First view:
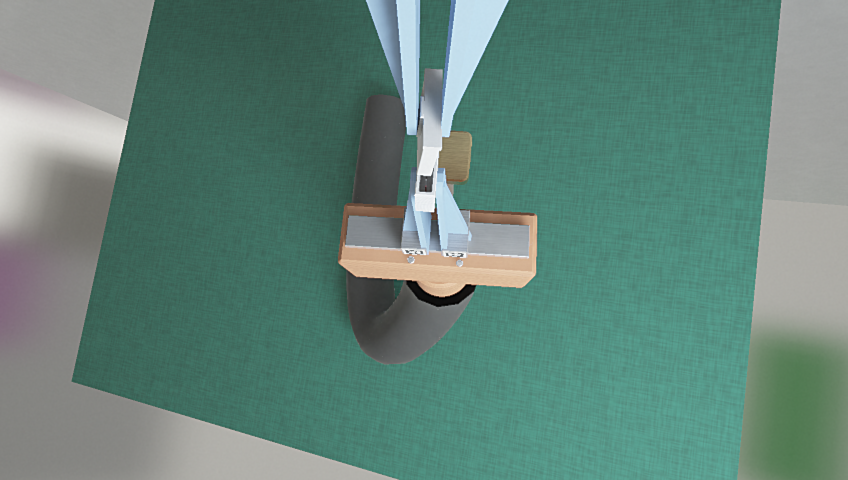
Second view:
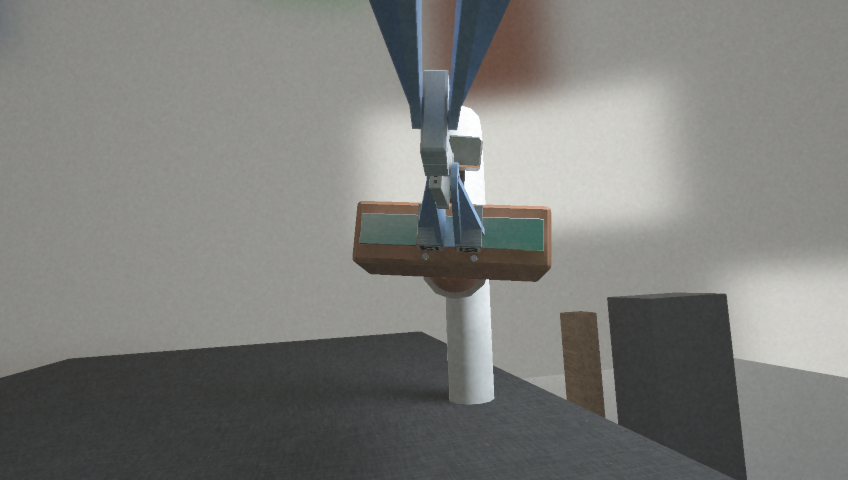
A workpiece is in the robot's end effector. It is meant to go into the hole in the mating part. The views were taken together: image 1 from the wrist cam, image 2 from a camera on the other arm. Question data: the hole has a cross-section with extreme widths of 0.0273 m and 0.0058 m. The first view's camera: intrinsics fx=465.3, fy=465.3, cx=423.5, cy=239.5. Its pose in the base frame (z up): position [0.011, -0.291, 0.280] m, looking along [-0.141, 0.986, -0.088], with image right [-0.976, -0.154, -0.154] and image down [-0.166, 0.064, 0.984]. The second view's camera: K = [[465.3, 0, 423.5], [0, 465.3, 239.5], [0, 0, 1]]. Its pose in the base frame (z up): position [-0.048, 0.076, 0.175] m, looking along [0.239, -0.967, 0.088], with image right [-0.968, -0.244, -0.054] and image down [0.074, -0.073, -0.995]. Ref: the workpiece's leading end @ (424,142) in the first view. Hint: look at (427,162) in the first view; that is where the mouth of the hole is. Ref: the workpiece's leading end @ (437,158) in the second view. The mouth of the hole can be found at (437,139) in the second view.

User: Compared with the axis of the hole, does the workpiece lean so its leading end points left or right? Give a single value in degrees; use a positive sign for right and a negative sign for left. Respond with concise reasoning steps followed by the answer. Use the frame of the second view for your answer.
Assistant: Leading end at (437,158)
20 mm back along its center line: (443,176)
If it were straight, that would be at (439,175)
The difference has a component of 4.1 px right
At about 2.11 px/mm, that's 4.1 / 2.11 = 1.9 mm
Its rear end leans asin(1.9 / 20) = 5° that way, so its leading end points left
=> -5

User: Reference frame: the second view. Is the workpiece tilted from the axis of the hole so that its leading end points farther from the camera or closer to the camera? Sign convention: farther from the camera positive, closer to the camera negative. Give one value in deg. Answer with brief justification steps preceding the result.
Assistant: Leading end at (437,158)
20 mm back along its center line: (443,176)
If it were straight, that would be at (439,175)
The difference has a component of 1.2 px closer to the camera
At about 1.99 px/mm, that's 1.2 / 1.99 = 0.6 mm
Its rear end leans asin(0.6 / 20) = 2° that way, so its leading end points farther from the camera
=> +2

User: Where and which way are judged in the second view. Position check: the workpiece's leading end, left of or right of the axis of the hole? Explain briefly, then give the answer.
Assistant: Leading end at (437,158), hole at (437,139)
Gap along the axis ≈ 22.0 mm
Pushed straight in, it lands at (434,136)
Its miss has a component of 3.1 px left
Scale that way ≈ 2.59 px/mm
Offset = 3.1 / 2.59 = 1.2 mm
=> Left

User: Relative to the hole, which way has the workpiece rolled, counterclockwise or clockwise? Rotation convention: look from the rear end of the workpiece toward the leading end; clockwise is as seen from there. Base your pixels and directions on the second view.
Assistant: Counterclockwise

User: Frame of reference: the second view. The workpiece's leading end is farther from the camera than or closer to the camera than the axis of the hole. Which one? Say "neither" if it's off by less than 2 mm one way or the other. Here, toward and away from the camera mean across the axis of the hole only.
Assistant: neither

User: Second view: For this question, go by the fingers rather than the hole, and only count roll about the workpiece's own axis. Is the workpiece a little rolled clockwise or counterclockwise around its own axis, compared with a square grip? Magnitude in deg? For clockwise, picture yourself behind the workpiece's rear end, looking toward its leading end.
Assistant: Counterclockwise, 2°
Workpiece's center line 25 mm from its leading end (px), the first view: (432,109)
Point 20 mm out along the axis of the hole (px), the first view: (428,141)
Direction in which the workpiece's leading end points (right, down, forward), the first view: [-0.11, 0.24, 0.97]
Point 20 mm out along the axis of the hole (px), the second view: (440,159)
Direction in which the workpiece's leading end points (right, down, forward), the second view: [-0.18, -0.24, -0.95]
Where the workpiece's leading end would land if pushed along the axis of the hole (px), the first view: (424,164)
